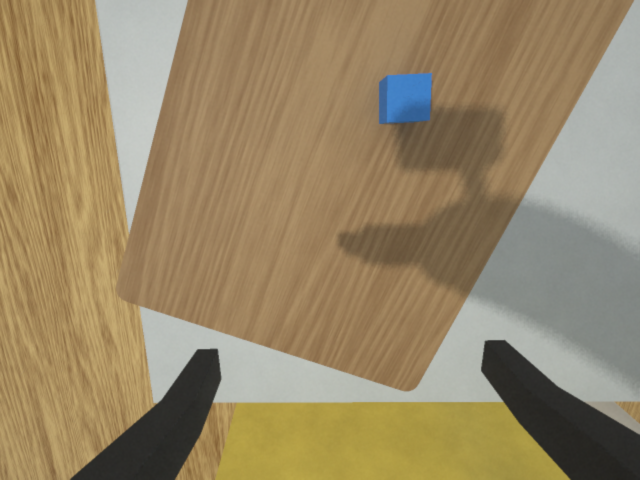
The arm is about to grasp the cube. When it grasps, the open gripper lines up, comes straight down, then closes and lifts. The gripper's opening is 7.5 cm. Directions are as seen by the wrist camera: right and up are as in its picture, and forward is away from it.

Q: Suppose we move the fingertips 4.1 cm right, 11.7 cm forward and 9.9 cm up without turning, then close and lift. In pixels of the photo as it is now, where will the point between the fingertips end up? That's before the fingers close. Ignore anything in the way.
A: (400, 135)

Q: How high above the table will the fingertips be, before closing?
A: 1.0 cm

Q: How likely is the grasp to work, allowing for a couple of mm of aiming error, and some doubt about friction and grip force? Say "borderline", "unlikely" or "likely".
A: unlikely

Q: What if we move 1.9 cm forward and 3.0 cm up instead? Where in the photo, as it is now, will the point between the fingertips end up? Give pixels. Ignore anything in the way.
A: (346, 252)

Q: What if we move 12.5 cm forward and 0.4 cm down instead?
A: (334, 299)
